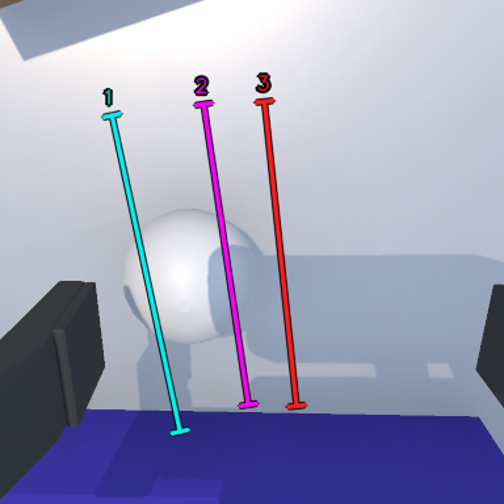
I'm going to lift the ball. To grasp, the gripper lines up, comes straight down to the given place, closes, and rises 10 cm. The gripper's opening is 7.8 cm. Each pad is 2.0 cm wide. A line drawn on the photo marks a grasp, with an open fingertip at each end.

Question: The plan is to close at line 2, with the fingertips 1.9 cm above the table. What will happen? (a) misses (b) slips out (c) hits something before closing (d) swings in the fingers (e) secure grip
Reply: e
